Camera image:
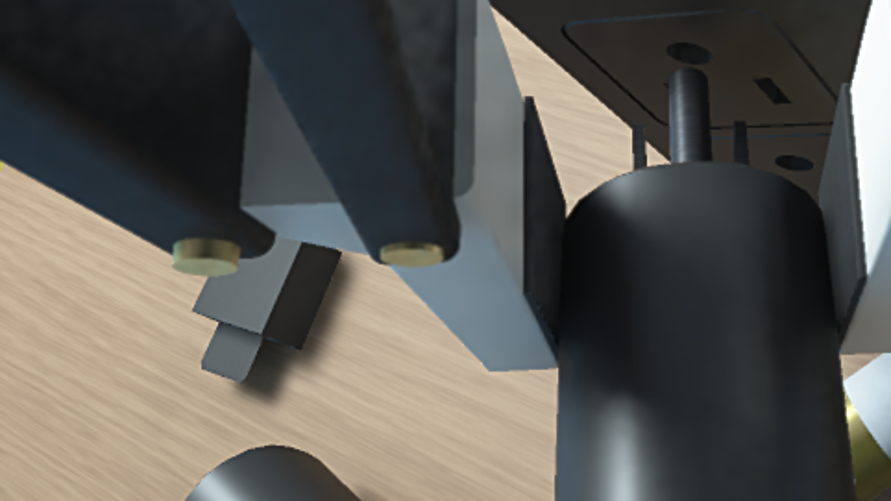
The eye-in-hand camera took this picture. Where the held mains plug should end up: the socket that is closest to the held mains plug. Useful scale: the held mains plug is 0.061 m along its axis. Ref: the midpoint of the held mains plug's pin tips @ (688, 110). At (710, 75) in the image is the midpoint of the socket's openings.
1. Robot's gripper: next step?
Tilt the held mains plug's rear end 10° to the left and 19° away from the viewer, pivoting on its tip. Turn it 25° anticlockwise, as seen from its rear end. Move the held mains plug 2 mm to the right. Then guide it straight in.

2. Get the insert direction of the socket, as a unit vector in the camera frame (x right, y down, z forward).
[0.15, -0.93, 0.34]

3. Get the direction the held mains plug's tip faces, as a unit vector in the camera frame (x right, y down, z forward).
[-0.06, -0.79, 0.61]

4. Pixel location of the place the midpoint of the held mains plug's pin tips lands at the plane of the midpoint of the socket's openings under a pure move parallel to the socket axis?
(696, 72)
